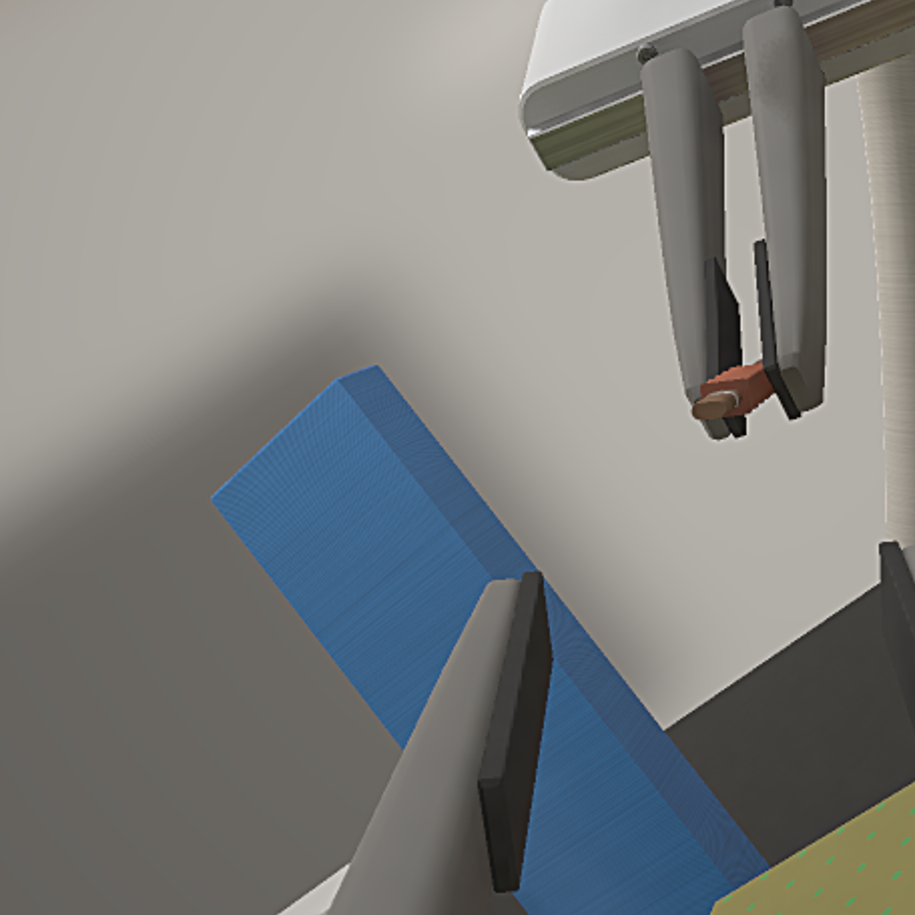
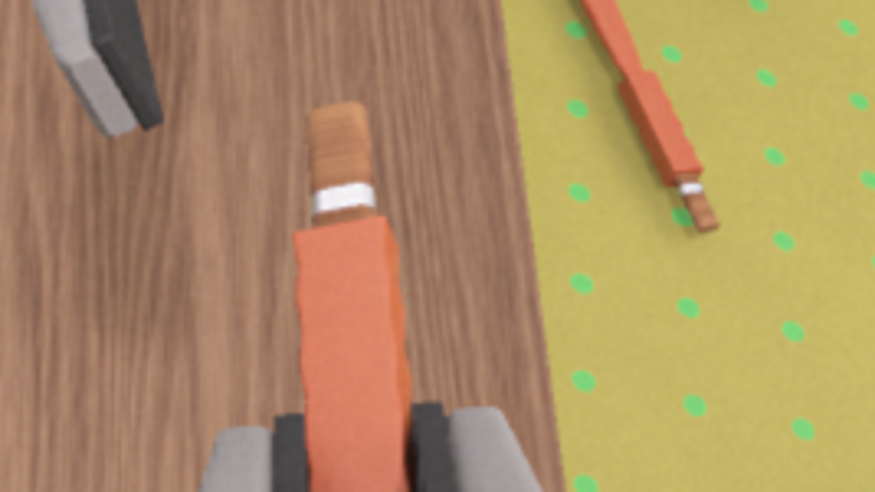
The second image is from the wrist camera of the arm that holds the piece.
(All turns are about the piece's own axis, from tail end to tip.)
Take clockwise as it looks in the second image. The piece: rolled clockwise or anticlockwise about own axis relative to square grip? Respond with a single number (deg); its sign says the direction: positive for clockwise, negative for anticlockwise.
-11.0

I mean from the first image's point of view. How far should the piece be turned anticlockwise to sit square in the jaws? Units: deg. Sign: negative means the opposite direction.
11.0
